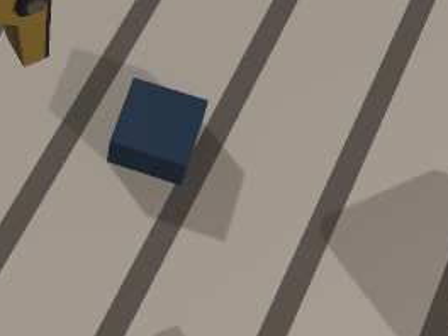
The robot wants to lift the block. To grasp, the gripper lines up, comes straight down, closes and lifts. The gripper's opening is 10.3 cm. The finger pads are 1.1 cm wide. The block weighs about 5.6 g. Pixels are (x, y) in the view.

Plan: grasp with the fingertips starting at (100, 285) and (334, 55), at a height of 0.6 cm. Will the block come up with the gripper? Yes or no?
No
